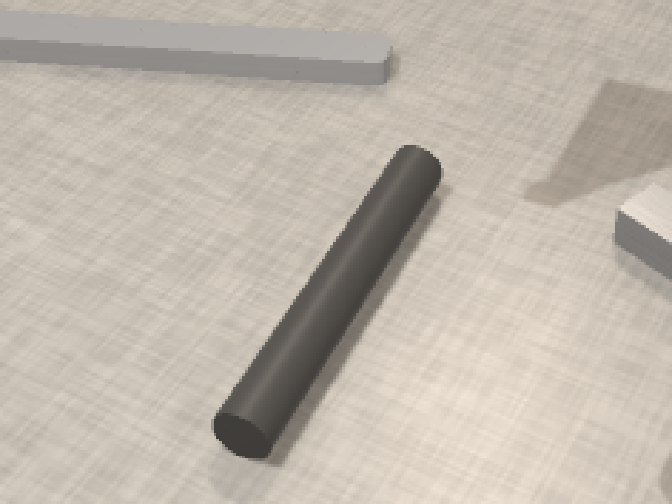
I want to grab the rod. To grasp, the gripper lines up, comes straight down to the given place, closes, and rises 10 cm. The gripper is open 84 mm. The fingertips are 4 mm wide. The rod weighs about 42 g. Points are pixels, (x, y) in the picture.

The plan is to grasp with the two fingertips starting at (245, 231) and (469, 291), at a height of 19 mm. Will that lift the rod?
No.
